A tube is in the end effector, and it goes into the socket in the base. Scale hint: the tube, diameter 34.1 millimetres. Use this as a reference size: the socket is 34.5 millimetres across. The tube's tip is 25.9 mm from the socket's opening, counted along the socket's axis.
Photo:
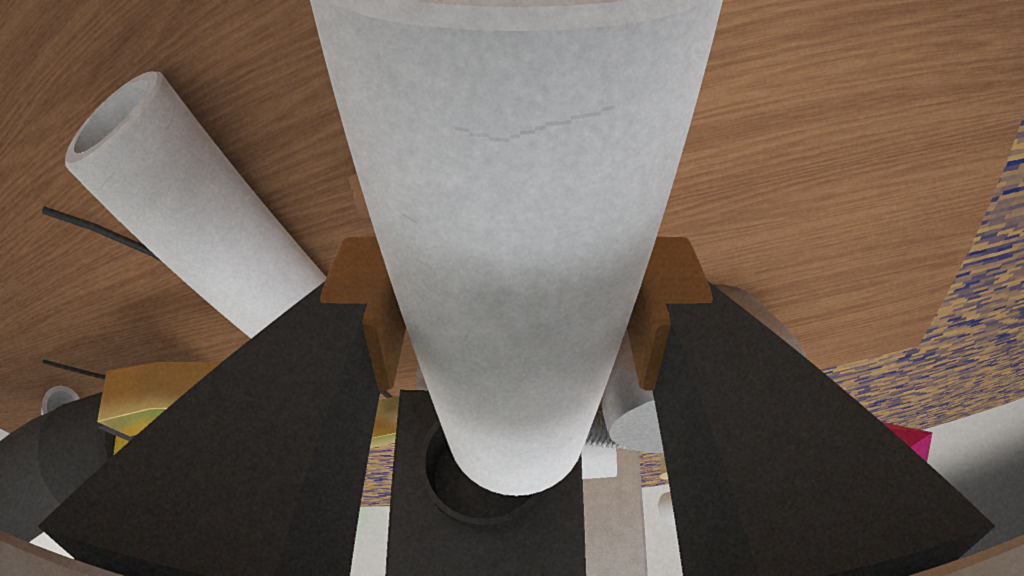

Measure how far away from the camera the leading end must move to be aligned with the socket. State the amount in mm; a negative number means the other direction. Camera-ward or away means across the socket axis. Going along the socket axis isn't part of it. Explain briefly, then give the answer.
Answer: Leading end at (516, 428), socket at (484, 461)
Gap along the axis ≈ 25.9 mm
Pushed straight in, it lands at (516, 456)
Its miss has a component of 1.0 px further from the camera
Scale that way ≈ 3.26 px/mm
Offset = 1.0 / 3.26 = 0.3 mm
Final answer: -0.3
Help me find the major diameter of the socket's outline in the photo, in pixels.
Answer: 118
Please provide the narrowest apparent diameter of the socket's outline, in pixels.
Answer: 111
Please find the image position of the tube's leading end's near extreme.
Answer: (524, 494)
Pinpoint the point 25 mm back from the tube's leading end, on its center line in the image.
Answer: (516, 390)
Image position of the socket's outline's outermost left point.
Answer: (425, 465)
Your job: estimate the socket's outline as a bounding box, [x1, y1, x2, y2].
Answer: [425, 406, 542, 518]
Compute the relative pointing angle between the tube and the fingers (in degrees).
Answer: 72
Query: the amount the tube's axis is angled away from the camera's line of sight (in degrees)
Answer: 19
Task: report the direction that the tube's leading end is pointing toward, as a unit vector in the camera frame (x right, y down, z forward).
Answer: [0.00, 0.56, 0.83]
